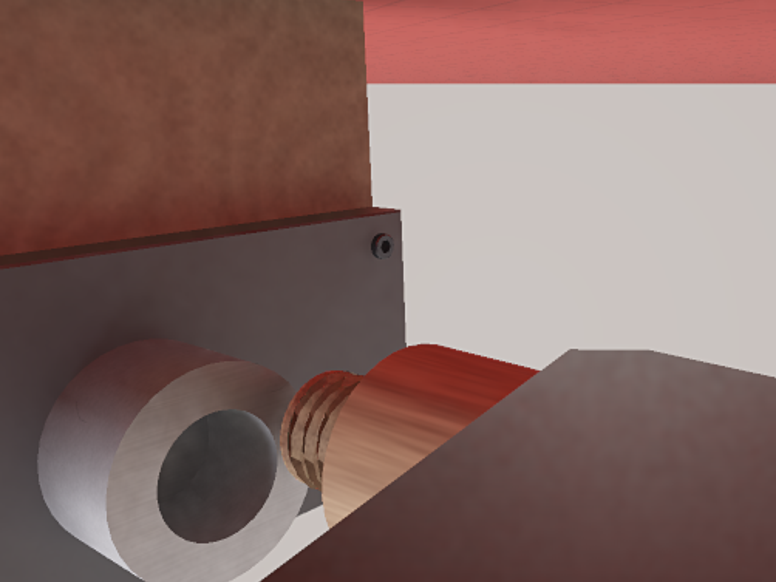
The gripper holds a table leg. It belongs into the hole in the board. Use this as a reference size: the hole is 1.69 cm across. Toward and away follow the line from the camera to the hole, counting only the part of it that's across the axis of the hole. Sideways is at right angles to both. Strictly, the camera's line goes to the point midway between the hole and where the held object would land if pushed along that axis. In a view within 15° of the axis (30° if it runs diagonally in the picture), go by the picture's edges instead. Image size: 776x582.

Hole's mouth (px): [220, 476]
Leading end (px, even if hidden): [326, 427]
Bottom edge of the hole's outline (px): [191, 541]
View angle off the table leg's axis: 43°
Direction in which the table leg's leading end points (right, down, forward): [-0.78, -0.16, 0.61]
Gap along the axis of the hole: 4 mm
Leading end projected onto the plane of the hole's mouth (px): [304, 419]
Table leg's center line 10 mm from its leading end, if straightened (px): [379, 445]
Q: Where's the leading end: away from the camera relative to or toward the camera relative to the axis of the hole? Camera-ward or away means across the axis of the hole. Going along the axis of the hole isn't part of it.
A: Away
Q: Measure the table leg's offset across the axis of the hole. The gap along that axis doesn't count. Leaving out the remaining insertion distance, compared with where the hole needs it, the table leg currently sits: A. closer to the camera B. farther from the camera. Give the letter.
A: B
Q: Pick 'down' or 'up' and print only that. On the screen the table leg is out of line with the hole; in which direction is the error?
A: up
